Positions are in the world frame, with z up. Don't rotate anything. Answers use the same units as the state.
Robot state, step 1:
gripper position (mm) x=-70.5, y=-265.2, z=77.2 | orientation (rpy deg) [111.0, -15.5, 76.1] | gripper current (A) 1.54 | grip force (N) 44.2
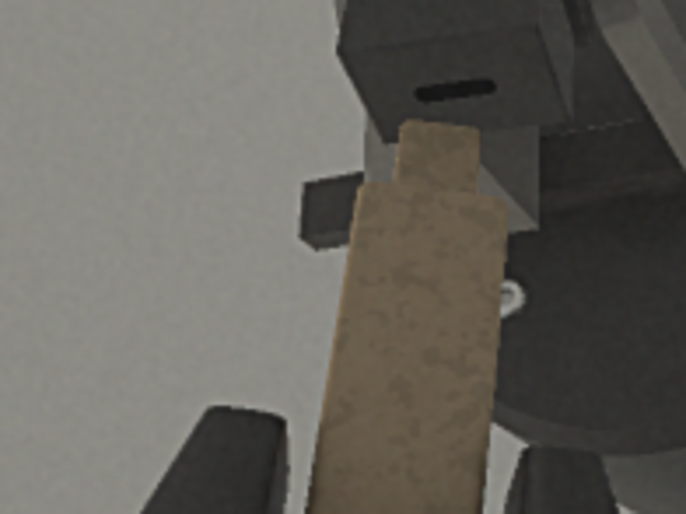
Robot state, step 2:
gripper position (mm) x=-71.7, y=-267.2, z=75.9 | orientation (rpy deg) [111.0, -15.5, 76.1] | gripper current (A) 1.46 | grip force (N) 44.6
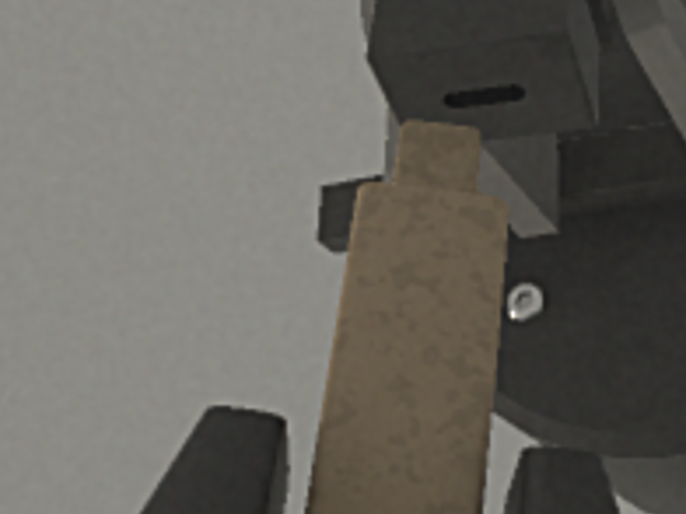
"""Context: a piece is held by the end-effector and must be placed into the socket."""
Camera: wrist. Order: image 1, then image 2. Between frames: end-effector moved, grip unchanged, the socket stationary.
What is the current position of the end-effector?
x=-71.7, y=-267.2, z=75.9

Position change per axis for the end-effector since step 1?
x=-1.2, y=-2.0, z=-1.3

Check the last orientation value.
[111.0, -15.5, 76.1]
